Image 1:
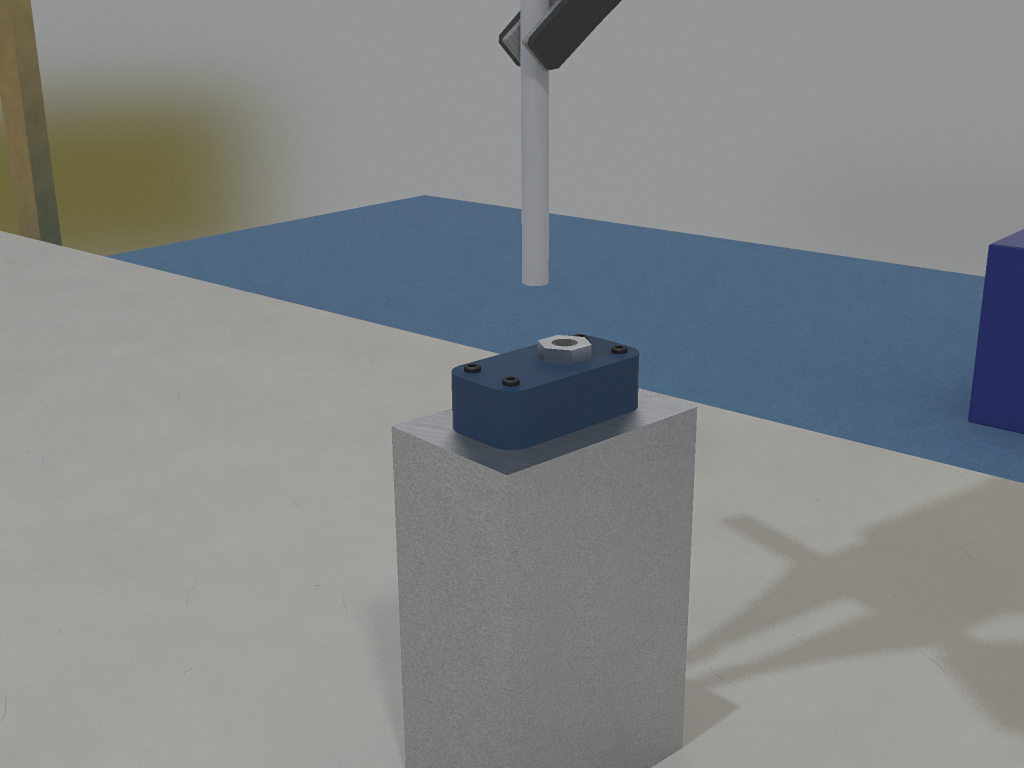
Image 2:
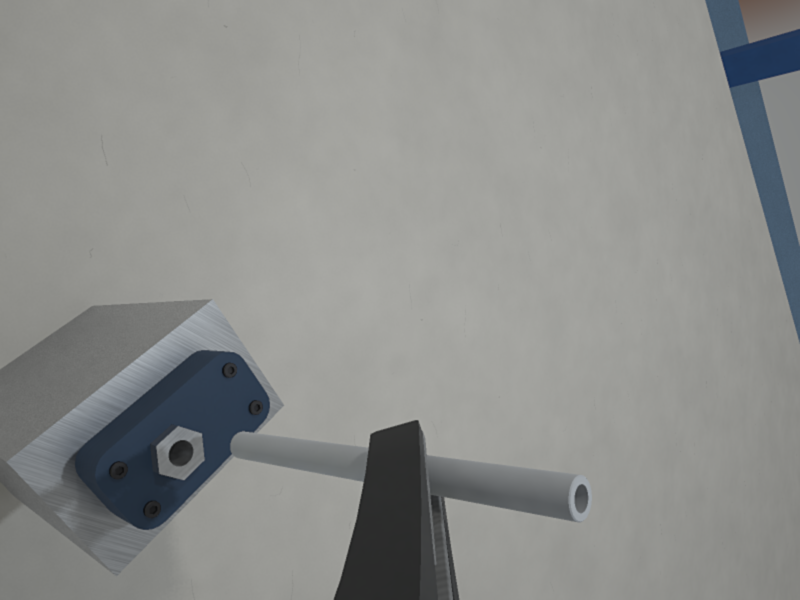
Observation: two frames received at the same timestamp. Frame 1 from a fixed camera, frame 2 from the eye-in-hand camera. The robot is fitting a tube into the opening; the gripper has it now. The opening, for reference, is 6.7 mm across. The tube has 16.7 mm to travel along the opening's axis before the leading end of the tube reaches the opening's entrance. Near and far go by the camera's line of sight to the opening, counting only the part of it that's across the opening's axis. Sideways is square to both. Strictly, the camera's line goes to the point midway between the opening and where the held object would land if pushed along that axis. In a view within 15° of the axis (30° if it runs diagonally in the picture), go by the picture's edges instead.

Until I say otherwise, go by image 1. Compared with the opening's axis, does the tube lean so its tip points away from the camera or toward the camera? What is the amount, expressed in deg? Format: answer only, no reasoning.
Away, 3°
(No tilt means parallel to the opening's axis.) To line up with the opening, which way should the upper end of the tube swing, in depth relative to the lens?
Away from the lens
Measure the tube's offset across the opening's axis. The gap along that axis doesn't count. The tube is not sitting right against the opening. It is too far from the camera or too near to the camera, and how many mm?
Too near to the camera, by 4 mm.
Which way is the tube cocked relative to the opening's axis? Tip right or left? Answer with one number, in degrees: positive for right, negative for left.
0
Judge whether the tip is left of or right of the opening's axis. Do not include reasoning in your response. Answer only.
Left
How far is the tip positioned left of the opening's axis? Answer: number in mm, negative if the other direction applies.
7
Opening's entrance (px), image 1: (564, 342)
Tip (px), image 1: (535, 282)
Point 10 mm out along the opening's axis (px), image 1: (564, 304)
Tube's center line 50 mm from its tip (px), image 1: (534, 73)
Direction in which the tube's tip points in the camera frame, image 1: [0.01, 0.93, 0.37]
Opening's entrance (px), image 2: (181, 453)
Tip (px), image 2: (242, 445)
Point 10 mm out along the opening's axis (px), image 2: (199, 459)
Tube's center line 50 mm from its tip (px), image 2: (383, 467)
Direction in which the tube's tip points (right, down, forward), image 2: [-0.71, 0.09, 0.70]
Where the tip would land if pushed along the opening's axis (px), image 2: (209, 436)
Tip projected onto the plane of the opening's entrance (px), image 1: (535, 347)
